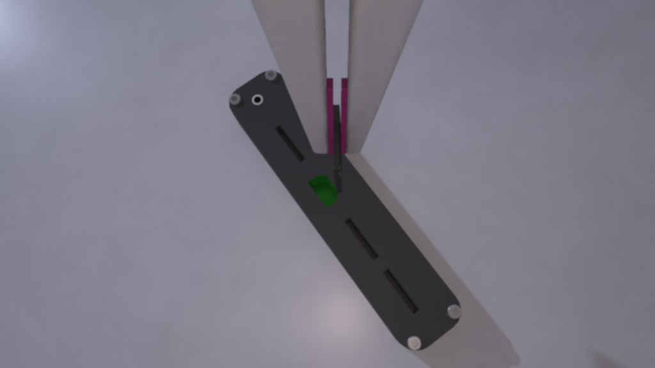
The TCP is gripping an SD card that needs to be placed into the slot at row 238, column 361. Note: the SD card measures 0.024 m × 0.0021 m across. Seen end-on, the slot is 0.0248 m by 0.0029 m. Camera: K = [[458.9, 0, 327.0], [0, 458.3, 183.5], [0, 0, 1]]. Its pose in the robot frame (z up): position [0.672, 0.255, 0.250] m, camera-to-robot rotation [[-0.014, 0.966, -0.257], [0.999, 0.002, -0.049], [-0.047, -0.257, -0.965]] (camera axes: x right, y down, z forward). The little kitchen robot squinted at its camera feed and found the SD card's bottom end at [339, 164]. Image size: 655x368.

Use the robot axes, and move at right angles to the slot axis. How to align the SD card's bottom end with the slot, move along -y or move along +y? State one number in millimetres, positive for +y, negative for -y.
10.7
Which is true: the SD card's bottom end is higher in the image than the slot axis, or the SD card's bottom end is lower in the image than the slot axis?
Higher
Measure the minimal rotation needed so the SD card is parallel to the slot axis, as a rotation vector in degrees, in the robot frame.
[0, 1, 0]
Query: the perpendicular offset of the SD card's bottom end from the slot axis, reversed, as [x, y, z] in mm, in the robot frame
[21.9, 10.7, 0.0]
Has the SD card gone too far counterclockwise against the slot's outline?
No
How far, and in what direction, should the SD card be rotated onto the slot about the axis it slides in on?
36.2 degrees counterclockwise
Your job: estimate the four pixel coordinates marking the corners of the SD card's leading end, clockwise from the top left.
[336, 137], [341, 137], [341, 193], [336, 193]
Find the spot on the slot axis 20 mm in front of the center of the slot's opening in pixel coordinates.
[363, 232]
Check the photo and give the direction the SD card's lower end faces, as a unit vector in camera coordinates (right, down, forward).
[0.05, 0.27, 0.96]
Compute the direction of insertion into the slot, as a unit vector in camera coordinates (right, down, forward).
[0.05, 0.26, 0.97]
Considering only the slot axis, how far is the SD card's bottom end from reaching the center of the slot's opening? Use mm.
Unclear when looking along the axis: about 49 to 74 mm. A look from the side would settle it.
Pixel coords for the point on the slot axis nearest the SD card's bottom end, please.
[365, 217]
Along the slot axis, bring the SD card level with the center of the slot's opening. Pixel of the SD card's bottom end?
[341, 197]
